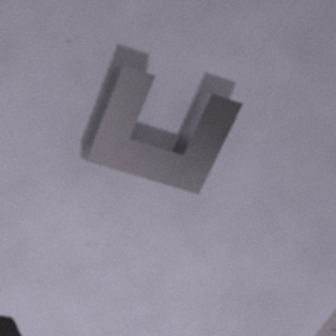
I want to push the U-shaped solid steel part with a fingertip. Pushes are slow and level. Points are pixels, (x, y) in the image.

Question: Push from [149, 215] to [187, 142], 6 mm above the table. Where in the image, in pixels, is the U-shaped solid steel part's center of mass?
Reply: [154, 138]

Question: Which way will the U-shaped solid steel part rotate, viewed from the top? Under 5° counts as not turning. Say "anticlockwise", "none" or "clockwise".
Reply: anticlockwise
